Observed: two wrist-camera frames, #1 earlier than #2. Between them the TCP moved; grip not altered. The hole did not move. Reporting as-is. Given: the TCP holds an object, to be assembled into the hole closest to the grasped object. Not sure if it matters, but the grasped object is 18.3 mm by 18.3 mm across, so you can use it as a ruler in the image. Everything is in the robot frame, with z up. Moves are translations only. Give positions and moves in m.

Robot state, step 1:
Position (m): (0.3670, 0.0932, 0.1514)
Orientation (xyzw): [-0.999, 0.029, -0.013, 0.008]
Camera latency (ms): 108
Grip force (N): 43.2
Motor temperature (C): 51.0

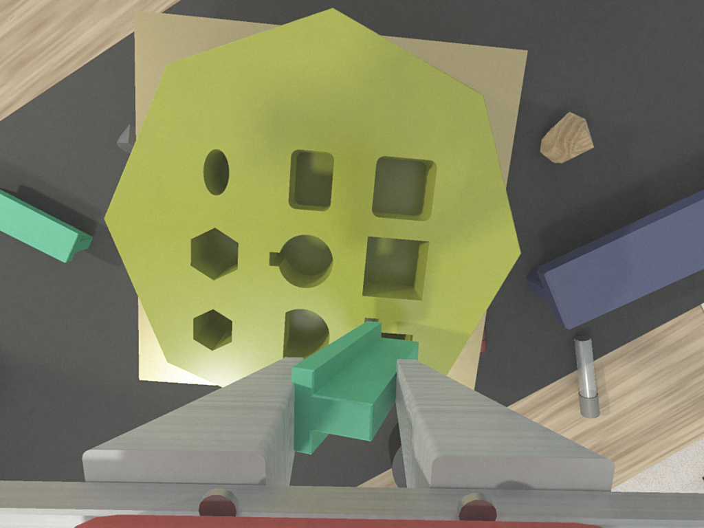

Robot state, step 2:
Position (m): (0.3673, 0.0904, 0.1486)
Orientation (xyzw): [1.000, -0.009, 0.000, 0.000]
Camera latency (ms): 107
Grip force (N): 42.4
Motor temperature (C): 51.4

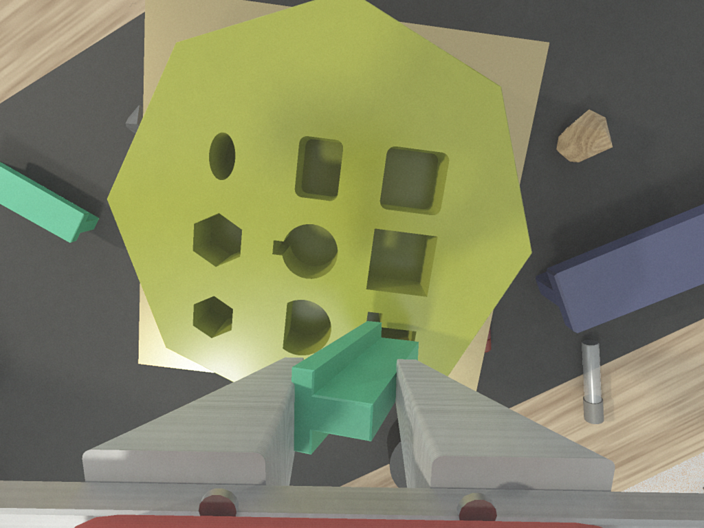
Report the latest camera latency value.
107 ms
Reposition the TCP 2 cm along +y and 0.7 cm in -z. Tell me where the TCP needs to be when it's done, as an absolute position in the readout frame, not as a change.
(0.3673, 0.1104, 0.1416)
